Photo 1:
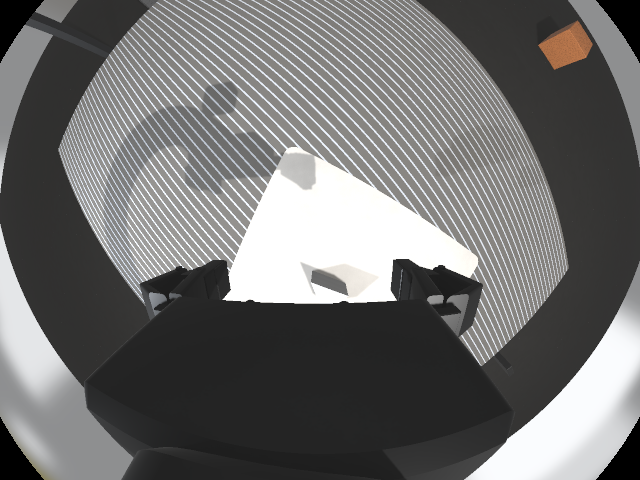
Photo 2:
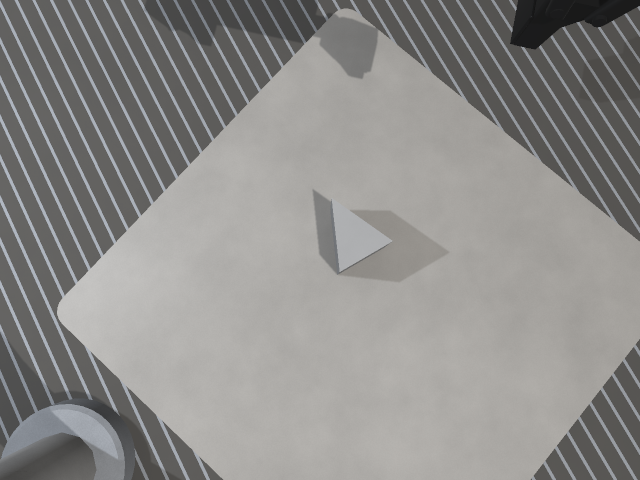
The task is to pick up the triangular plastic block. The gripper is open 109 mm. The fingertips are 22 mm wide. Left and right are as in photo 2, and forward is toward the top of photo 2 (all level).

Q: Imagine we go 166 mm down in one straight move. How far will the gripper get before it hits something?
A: All the way
